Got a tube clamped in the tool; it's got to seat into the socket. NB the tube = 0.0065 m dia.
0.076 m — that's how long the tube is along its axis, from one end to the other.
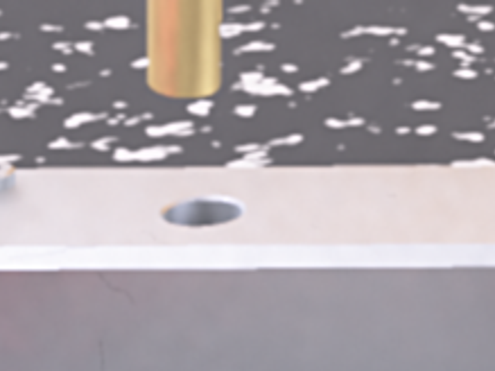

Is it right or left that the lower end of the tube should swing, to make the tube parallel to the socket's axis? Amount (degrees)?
5.5° right
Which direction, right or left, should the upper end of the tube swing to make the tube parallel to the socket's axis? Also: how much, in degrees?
5.5° left
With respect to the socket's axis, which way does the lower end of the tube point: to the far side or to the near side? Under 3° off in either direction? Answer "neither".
far side
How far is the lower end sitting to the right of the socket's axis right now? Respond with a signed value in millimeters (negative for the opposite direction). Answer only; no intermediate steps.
-1
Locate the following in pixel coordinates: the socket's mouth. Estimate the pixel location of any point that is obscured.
(202, 211)
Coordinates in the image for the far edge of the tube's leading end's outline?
(183, 67)
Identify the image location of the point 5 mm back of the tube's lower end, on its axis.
(184, 30)
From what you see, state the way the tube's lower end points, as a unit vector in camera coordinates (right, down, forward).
[-0.09, 0.78, 0.62]
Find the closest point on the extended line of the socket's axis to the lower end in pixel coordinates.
(190, 83)
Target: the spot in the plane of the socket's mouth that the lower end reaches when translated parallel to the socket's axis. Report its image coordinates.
(196, 210)
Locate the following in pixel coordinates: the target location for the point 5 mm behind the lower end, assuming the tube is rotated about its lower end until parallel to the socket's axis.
(178, 28)
